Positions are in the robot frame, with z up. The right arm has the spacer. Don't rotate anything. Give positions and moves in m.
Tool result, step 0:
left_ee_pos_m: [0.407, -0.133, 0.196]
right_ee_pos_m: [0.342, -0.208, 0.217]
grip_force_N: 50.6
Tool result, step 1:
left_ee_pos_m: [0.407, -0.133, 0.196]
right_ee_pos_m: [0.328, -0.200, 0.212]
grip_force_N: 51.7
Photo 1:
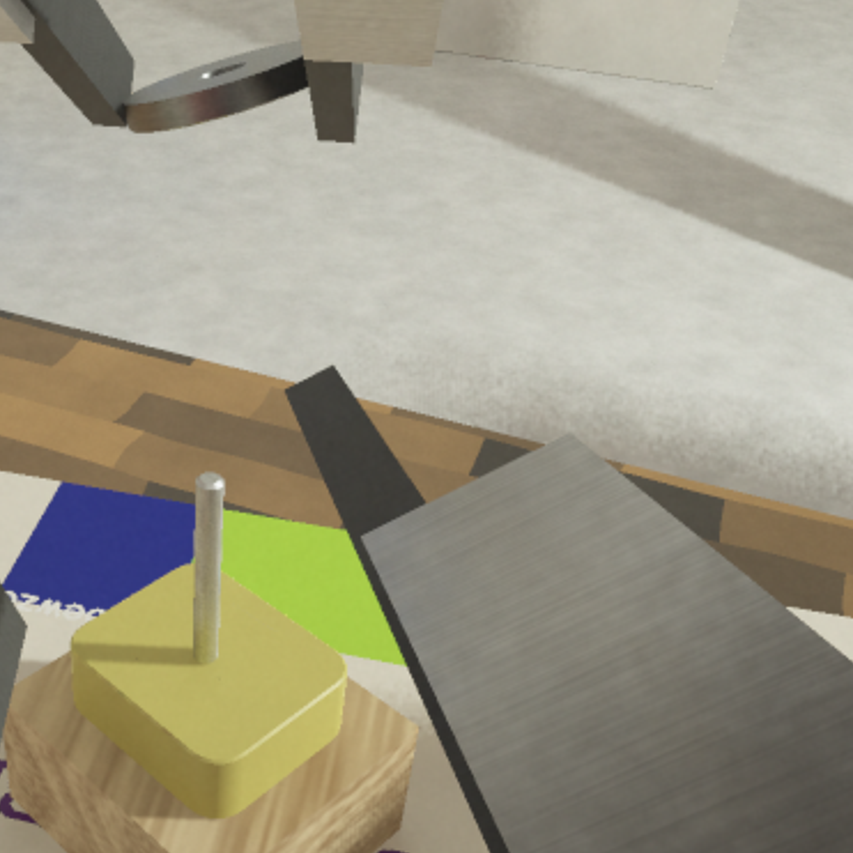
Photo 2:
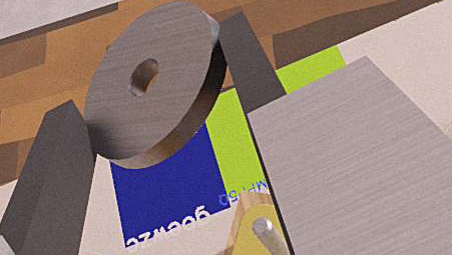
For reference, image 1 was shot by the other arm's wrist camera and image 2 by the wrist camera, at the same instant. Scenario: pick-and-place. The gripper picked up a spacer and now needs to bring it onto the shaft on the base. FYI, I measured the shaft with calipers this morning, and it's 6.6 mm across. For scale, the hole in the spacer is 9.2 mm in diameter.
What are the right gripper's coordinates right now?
[0.328, -0.200, 0.212]
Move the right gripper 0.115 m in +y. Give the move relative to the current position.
[0.000, 0.115, 0.000]
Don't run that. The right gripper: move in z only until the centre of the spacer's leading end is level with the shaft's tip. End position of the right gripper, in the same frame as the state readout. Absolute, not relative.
[0.328, -0.200, 0.122]
